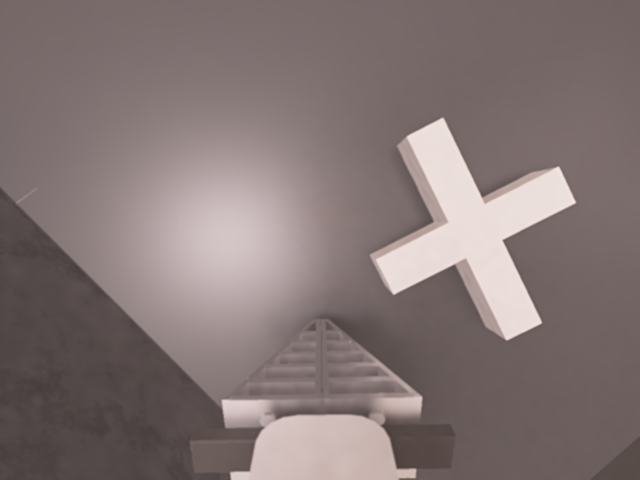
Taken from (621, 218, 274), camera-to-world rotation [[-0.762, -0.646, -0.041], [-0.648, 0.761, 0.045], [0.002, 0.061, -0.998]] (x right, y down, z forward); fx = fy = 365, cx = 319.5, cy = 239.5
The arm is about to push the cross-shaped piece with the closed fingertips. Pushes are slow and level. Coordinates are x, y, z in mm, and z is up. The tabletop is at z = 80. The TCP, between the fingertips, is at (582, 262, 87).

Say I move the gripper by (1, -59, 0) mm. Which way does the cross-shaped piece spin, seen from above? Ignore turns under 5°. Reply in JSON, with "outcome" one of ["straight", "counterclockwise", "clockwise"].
{"outcome": "clockwise"}
